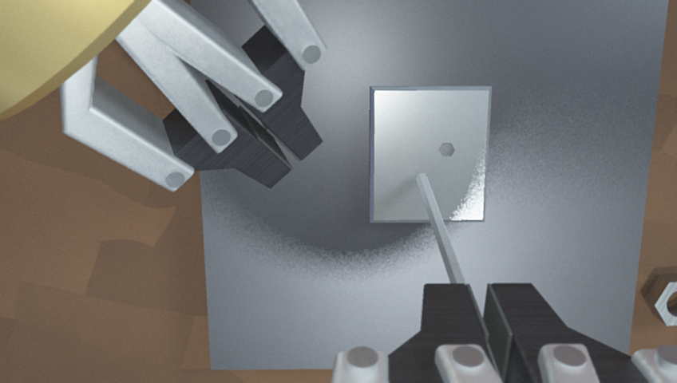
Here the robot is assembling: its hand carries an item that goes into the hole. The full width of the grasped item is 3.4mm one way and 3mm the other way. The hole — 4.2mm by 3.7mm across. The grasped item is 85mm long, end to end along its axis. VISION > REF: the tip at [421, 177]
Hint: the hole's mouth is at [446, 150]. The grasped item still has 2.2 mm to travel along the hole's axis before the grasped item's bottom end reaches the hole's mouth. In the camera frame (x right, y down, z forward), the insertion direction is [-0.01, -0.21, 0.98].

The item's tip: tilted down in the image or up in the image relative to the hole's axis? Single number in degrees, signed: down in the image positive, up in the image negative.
-13

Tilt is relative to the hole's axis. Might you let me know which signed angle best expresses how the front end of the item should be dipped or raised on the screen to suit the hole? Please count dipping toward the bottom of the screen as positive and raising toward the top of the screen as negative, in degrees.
+13°
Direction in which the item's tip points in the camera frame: [-0.01, -0.42, 0.91]
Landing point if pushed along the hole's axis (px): [420, 176]

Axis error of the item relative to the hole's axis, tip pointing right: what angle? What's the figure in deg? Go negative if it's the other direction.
0

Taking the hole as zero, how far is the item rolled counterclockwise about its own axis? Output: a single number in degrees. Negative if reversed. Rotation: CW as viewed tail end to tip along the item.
0
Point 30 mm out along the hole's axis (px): [470, 167]

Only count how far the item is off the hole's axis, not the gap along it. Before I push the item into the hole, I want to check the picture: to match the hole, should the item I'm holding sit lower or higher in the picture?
higher

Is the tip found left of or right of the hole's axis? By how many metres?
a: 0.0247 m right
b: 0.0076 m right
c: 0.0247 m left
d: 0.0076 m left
d

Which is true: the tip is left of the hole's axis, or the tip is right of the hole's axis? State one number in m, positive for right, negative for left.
-0.0076
